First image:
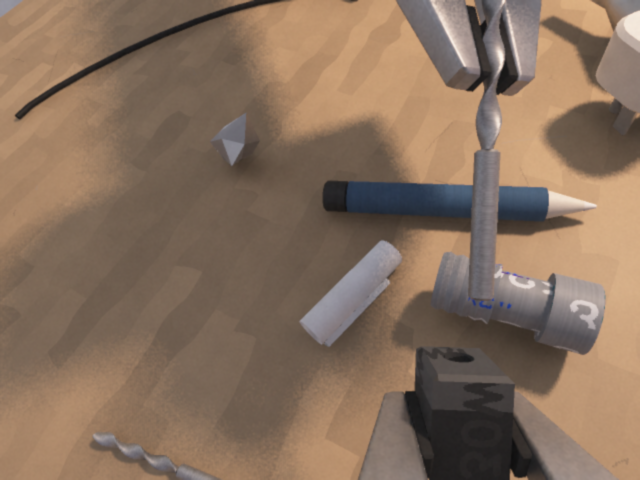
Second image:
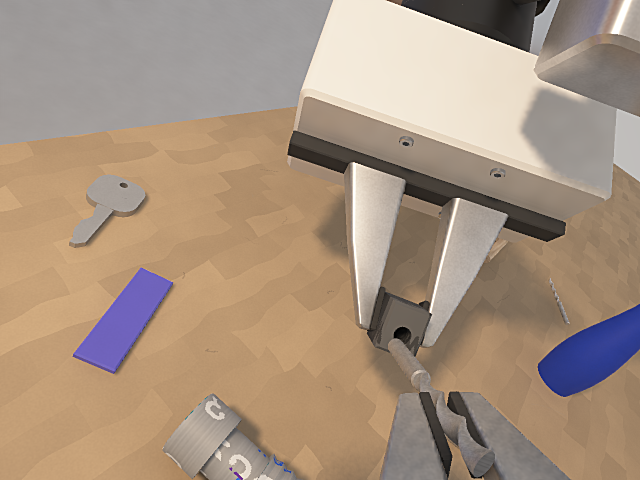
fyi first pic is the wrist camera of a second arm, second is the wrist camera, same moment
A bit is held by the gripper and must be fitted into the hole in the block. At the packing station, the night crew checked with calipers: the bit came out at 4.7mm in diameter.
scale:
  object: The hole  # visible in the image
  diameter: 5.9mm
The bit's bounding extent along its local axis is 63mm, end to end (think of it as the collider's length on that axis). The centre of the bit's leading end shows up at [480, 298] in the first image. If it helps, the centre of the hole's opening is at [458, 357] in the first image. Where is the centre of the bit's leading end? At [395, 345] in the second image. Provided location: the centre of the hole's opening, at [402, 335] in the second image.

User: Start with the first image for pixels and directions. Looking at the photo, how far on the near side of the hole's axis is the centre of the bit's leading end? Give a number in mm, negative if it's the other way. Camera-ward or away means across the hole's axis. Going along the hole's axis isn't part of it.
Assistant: -3
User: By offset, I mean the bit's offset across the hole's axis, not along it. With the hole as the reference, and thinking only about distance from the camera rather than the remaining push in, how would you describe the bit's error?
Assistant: Further from the camera than the target
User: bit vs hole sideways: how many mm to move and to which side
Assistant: 4 mm, left
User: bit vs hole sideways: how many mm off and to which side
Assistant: 4 mm, right
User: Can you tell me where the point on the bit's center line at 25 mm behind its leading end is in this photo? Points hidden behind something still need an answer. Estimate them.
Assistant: [486, 169]
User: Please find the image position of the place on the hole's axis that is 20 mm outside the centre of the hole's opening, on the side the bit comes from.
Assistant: [462, 254]
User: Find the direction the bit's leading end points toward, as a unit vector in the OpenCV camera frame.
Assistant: [-0.02, 1.00, 0.07]
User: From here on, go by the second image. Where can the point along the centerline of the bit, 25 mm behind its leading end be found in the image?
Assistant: [417, 375]
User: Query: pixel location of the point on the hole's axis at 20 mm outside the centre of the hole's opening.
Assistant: [418, 354]
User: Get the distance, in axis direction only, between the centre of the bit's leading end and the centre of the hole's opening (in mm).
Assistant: 11
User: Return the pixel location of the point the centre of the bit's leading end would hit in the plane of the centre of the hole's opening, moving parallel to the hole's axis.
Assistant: [388, 336]
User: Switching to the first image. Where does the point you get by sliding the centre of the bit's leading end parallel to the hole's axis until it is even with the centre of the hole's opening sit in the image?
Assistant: [477, 354]
